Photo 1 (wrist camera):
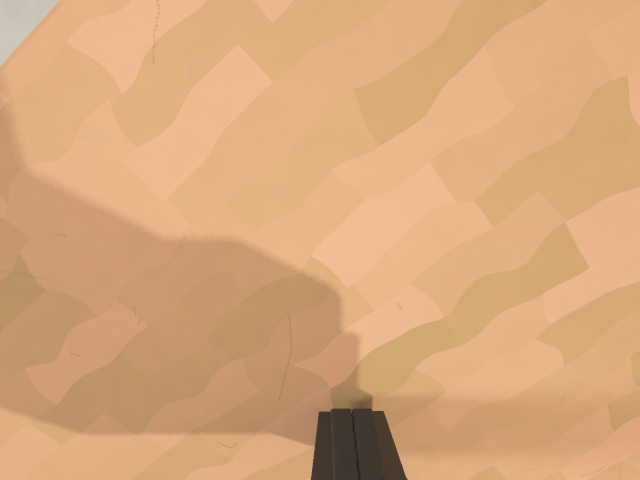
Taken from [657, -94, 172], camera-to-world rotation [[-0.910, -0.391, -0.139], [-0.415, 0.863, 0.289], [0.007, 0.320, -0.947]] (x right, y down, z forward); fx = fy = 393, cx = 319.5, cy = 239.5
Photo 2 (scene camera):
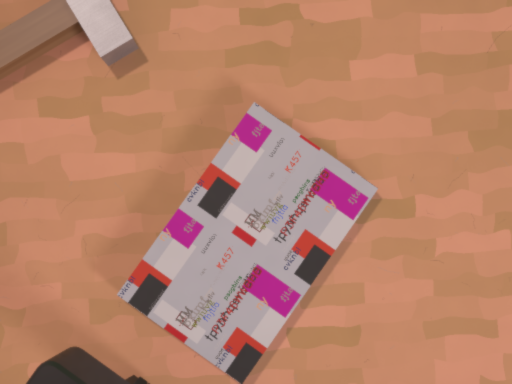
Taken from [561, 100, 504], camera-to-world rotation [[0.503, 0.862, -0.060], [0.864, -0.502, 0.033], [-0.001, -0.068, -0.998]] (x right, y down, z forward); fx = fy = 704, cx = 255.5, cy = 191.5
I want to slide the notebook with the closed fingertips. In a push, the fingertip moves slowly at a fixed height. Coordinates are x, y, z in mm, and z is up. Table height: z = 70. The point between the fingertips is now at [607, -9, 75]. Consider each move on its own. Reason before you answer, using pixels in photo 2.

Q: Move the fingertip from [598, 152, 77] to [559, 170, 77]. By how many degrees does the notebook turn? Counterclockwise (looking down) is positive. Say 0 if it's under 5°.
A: Center of mass: [248, 241]
Path: [362, 249] to [355, 179]
Looking along the push, its line passes 68 mm right of the center of mass.
Pushing on the right turns it counterclockwise.
Answer: 15

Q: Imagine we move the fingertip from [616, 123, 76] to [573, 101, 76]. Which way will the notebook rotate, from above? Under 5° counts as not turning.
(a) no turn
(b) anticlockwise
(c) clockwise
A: Center of mass: [248, 241]
Path: [334, 300] to [267, 256]
Looking along the push, its line passes 1 mm left of the center of mass.
That leaves almost no lever to turn it.
Answer: a

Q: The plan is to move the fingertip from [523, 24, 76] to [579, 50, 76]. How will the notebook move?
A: Center of mass: [248, 241]
Path: [116, 248] to [199, 307]
Looking along the push, its line passes 50 mm right of the center of mass.
Pushing on the right turns it counterclockwise.
Answer: It slides, and turns counterclockwise by about 30° (seen from above).

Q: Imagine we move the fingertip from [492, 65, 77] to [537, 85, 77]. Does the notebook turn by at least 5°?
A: Center of mass: [248, 241]
Path: [149, 171] to [215, 218]
The line of the push goes through the center of mass.
That leaves almost no lever to turn it.
Answer: No.
